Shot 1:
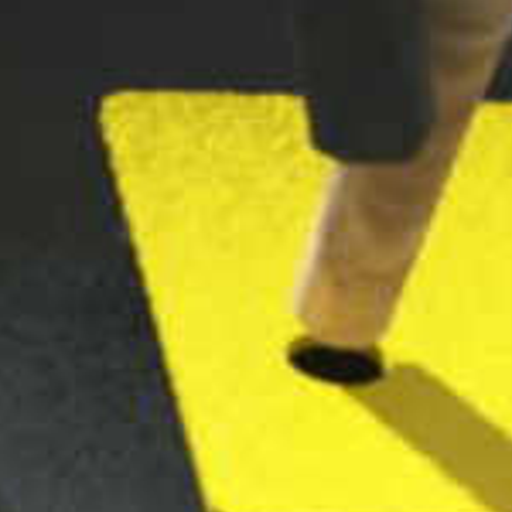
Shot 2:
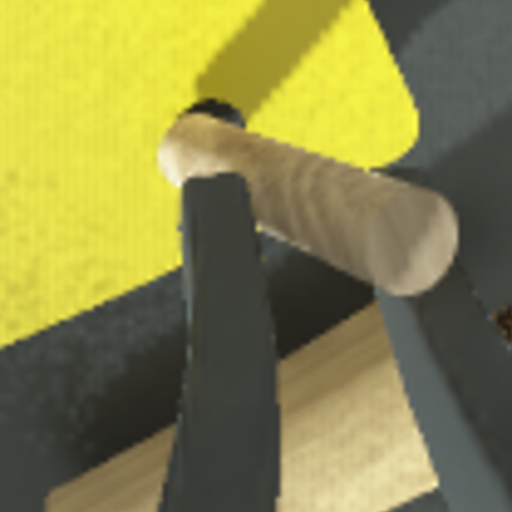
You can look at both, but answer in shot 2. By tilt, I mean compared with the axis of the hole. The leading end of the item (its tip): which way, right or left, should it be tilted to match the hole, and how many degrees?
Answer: Right, 19°
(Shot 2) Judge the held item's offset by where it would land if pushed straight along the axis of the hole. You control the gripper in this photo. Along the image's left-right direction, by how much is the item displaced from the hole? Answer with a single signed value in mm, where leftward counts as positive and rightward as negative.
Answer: +3 mm
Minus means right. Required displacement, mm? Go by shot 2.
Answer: -3 mm
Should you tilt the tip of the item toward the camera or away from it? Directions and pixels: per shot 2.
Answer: toward
